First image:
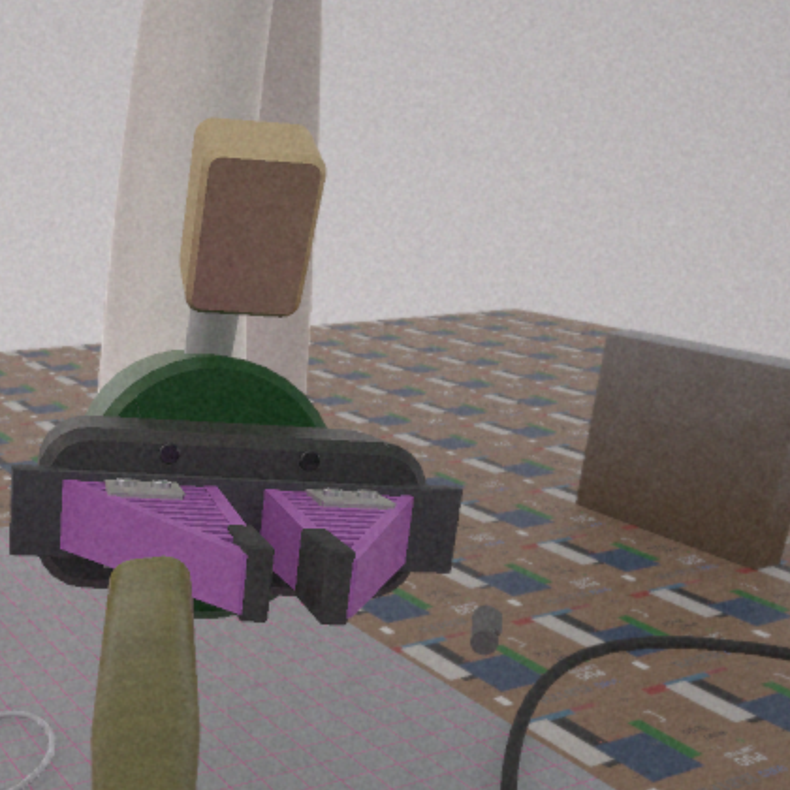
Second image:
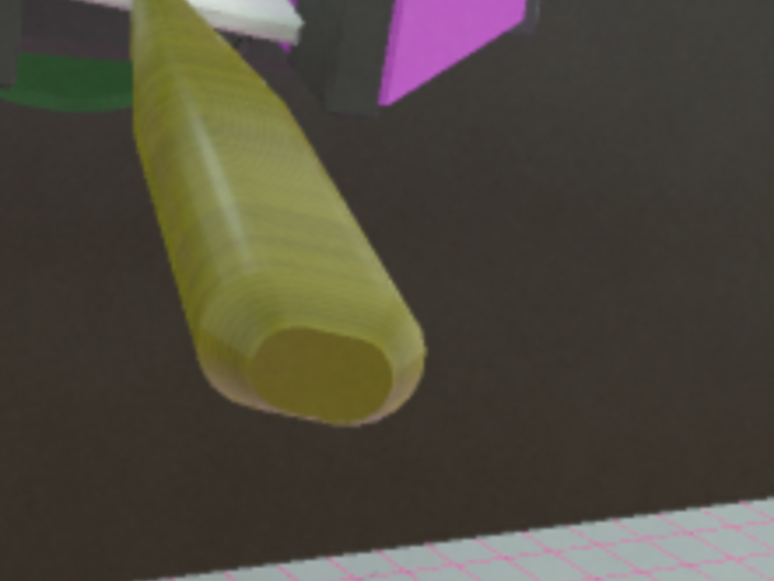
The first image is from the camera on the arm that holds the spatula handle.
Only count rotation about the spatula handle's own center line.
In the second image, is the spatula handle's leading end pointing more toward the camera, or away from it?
Toward

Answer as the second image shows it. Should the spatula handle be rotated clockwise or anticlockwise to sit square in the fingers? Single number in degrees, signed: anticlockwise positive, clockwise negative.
7.0

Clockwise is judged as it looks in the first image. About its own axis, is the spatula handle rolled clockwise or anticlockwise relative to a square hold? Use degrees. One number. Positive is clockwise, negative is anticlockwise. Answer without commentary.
-7.0

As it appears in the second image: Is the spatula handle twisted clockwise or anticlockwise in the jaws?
Clockwise

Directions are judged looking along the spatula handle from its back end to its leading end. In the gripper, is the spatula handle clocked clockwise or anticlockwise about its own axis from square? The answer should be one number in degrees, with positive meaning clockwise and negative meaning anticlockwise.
-7.0
